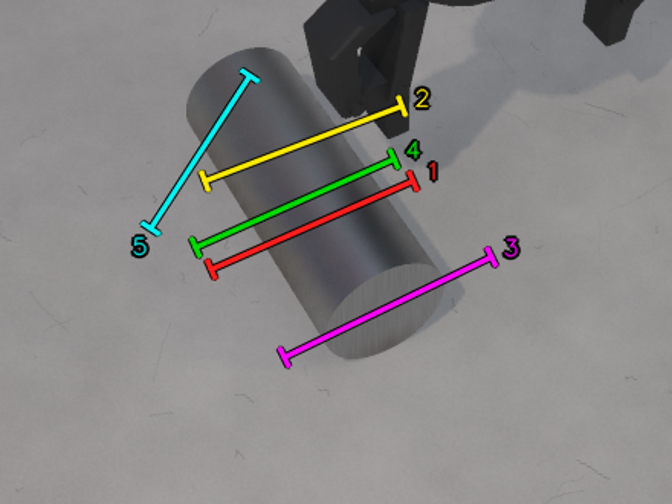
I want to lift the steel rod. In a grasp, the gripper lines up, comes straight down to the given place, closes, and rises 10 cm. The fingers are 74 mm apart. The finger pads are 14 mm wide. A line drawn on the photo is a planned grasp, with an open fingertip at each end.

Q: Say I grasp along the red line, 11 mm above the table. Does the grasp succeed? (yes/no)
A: yes
